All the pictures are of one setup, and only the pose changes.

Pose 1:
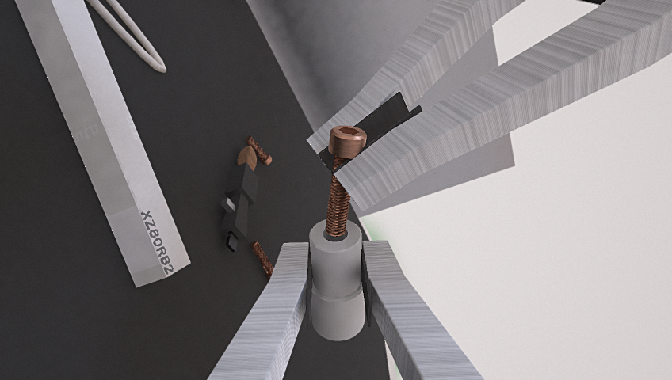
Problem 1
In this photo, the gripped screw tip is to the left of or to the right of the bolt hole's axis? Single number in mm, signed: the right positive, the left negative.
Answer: -0.1
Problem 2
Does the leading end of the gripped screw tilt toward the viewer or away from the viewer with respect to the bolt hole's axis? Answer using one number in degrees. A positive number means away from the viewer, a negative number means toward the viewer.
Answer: -6

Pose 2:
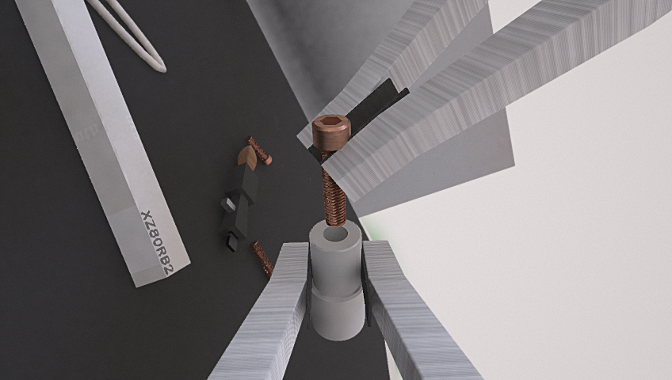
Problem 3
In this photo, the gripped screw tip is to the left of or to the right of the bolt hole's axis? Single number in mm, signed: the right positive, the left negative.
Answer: +0.2
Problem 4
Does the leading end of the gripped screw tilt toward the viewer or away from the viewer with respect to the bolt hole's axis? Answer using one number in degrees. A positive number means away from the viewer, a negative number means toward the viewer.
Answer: 0

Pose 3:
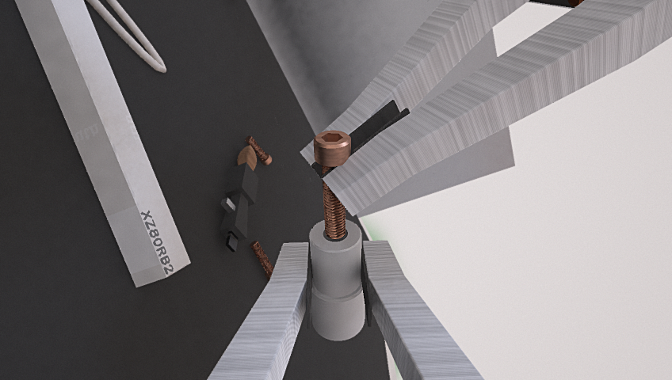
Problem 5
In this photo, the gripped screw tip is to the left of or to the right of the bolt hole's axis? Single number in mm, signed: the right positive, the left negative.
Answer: 0.0
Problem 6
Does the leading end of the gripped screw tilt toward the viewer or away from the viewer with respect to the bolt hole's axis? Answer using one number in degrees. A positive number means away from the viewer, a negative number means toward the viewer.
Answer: 0

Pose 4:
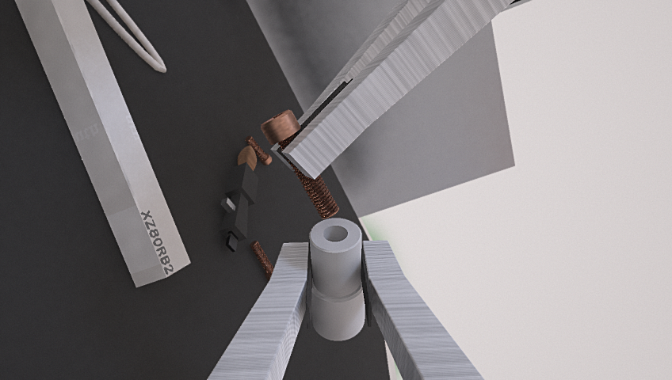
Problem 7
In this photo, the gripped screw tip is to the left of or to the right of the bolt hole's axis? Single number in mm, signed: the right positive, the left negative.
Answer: -1.3
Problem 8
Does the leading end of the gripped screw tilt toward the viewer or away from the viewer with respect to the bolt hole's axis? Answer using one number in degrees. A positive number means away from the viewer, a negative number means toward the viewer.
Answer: -15

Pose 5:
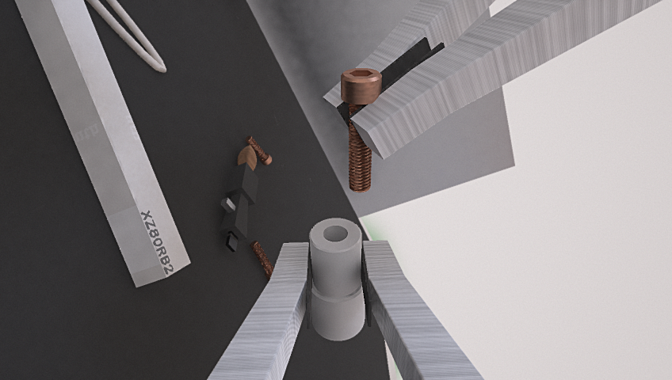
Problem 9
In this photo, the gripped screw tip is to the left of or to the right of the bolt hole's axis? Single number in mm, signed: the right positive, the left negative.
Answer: +6.9
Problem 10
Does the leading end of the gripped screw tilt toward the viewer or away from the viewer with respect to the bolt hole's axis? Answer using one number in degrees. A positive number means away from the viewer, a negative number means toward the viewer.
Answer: 0

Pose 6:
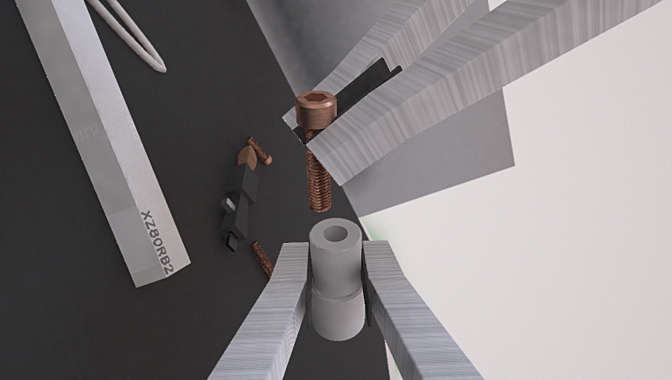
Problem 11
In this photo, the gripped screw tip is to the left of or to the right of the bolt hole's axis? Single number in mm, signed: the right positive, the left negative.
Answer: -3.9
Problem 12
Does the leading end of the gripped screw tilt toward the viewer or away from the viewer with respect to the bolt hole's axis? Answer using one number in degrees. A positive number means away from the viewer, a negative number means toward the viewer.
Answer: +2

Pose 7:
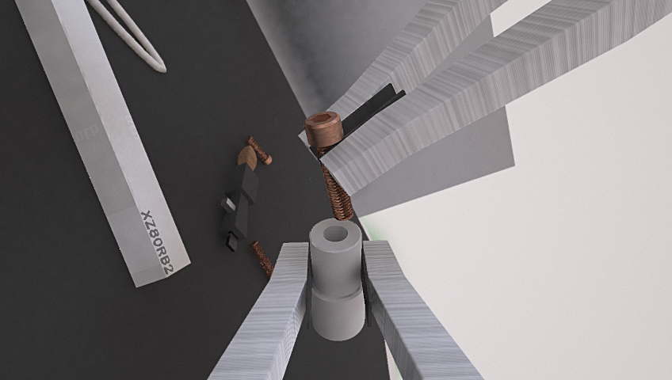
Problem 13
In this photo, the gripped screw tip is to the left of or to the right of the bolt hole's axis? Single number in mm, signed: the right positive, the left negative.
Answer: +2.6
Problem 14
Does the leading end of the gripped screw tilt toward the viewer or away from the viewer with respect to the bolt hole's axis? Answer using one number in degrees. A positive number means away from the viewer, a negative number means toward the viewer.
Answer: -1

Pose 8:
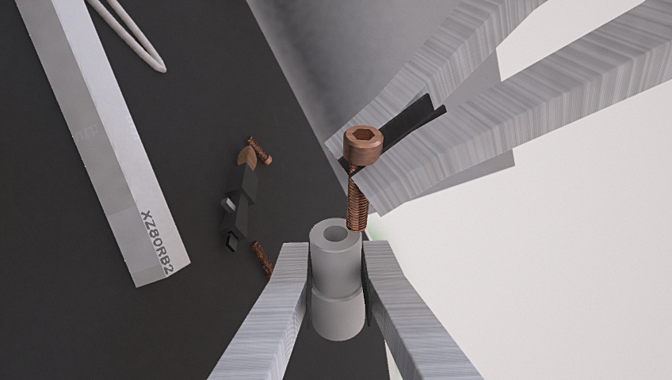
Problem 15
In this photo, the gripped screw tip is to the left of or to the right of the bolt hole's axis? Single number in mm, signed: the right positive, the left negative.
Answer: +6.0
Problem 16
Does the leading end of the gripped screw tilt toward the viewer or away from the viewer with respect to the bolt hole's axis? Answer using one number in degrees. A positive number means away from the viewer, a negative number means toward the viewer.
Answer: +8
